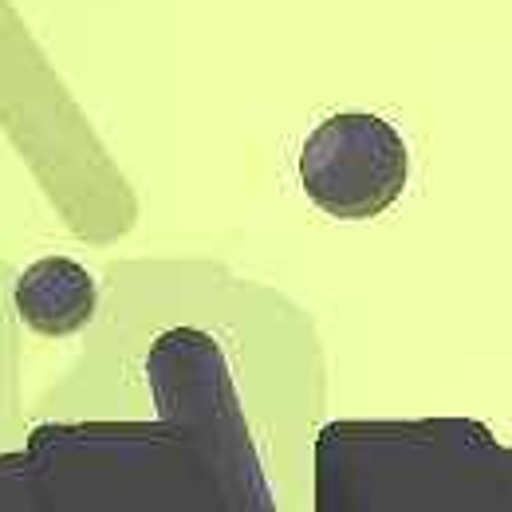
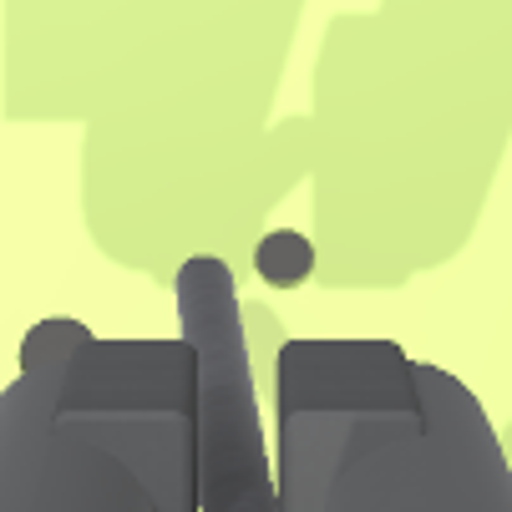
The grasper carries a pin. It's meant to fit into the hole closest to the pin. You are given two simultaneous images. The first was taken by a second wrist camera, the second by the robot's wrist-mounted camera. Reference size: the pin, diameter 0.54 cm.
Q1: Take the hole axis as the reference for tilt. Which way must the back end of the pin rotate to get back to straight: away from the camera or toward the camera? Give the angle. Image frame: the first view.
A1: Away from the camera, 6.6°
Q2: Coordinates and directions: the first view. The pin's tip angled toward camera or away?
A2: away
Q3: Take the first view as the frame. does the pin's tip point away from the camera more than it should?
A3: yes
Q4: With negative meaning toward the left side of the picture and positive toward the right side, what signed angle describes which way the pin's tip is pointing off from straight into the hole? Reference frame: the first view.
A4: +1.9°
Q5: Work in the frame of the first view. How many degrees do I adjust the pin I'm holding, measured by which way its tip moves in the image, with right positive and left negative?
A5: -1.9°
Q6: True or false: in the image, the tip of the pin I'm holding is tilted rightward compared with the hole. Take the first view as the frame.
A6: True
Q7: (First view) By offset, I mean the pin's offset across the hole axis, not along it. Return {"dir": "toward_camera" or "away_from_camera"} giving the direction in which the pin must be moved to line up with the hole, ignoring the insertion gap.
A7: {"dir": "toward_camera"}
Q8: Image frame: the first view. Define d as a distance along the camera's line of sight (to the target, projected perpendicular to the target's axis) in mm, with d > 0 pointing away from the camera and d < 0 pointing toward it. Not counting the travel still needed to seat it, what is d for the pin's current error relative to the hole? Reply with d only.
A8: 2.7
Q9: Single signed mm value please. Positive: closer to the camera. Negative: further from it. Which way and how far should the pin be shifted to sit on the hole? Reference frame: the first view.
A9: 2.7
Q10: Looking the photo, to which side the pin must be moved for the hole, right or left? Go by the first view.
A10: Left
